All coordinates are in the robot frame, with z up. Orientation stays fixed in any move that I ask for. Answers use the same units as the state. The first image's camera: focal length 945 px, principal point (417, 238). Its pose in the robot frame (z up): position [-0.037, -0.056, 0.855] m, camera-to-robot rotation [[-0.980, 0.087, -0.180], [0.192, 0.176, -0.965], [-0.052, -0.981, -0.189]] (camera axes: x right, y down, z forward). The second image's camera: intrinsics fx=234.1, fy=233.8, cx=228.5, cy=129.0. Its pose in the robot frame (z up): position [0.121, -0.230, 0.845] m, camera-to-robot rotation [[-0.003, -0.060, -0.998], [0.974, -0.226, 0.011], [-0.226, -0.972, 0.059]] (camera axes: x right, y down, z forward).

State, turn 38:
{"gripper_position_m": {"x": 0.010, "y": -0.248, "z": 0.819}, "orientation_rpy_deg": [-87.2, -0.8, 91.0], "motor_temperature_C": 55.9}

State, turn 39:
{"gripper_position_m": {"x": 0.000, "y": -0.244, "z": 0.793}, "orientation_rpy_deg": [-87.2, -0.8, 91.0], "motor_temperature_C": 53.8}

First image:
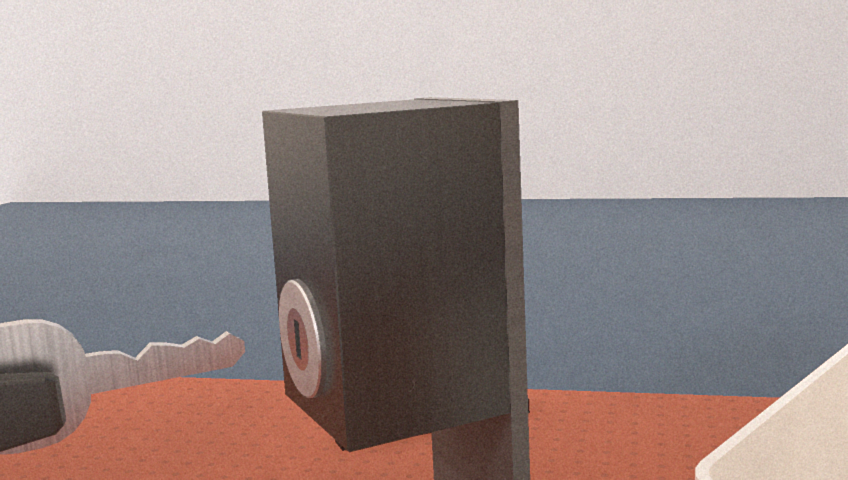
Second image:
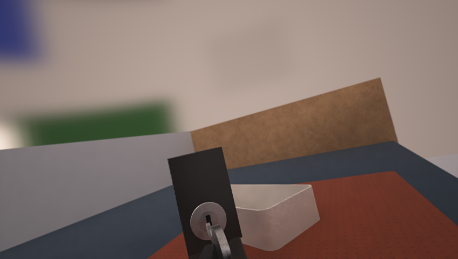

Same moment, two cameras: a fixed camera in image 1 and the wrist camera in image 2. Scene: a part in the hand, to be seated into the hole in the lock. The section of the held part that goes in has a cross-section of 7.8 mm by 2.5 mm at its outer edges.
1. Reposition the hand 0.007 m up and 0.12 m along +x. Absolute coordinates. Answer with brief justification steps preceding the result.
Now at {"x": 0.000, "y": -0.244, "z": 0.793}
Move by {"x": 0.120, "y": 0.000, "z": 0.007}
x: 0.000 + 0.120 = 0.120
y: -0.244 + 0.000 = -0.244
z: 0.793 + 0.007 = 0.800
Final answer: {"x": 0.120, "y": -0.244, "z": 0.800}
